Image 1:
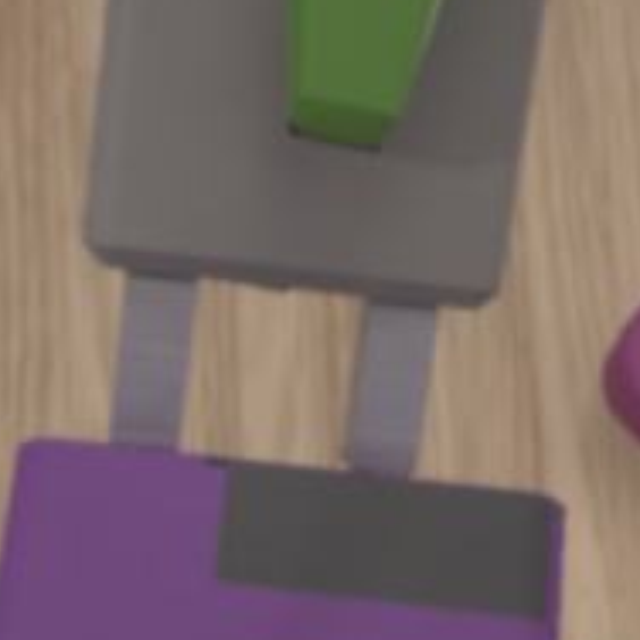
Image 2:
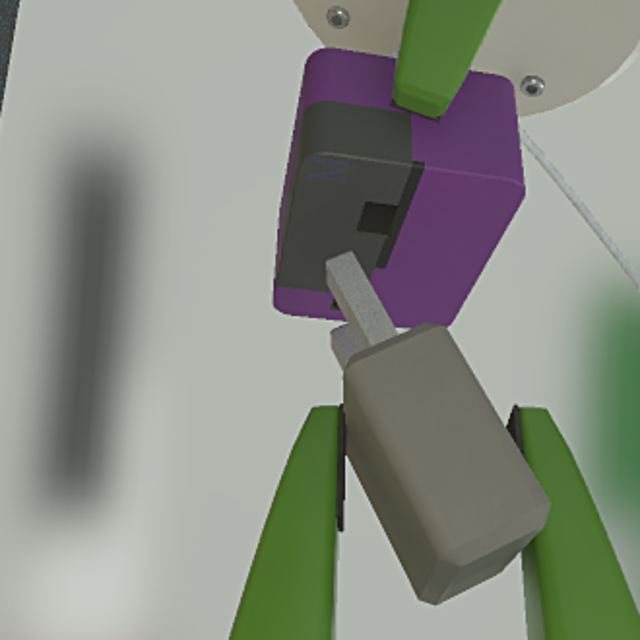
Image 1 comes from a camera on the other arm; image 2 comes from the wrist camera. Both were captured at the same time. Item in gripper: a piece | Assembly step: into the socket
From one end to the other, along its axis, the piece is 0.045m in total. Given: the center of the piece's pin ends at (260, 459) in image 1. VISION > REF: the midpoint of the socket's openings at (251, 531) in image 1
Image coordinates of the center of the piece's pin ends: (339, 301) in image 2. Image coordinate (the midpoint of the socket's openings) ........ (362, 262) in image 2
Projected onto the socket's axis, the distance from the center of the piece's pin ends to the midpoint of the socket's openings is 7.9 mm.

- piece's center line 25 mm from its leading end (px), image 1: (297, 181)
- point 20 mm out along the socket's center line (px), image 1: (275, 322)
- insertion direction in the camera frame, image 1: [-0.13, 0.95, -0.28]
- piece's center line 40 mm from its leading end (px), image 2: (464, 535)
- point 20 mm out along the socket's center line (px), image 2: (360, 373)
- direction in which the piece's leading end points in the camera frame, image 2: [-0.43, -0.82, 0.38]
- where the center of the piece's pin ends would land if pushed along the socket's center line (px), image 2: (340, 259)
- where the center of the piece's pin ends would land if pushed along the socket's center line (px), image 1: (250, 542)
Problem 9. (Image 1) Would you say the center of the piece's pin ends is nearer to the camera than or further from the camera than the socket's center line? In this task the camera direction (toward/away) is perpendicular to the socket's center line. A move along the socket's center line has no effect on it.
further
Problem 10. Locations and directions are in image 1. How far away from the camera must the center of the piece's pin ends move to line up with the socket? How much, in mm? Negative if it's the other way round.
-3.6
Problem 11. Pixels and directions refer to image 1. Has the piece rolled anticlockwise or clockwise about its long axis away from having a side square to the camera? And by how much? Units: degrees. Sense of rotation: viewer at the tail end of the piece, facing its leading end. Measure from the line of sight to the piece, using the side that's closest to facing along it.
anticlockwise, 11°
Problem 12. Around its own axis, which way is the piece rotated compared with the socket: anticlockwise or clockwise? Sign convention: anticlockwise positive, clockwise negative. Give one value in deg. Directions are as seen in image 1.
12
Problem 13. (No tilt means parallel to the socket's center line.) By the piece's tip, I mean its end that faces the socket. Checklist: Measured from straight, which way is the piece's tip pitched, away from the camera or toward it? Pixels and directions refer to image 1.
The tip is pitched 27° away from the camera.
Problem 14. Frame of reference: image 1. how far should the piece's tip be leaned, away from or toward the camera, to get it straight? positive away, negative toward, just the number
-27°
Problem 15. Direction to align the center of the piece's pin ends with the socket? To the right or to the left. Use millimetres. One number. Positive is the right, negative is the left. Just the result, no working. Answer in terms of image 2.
3.5
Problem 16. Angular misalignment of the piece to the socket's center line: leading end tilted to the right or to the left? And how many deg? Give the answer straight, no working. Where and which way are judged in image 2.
left, 27°
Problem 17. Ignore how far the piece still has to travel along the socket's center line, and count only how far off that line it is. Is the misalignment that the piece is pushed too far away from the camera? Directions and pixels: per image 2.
No
